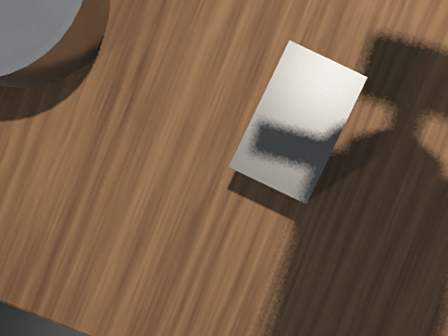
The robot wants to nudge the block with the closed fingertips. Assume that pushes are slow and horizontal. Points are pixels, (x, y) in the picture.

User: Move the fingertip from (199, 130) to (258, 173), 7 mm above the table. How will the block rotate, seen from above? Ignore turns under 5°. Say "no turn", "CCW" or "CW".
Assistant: CCW
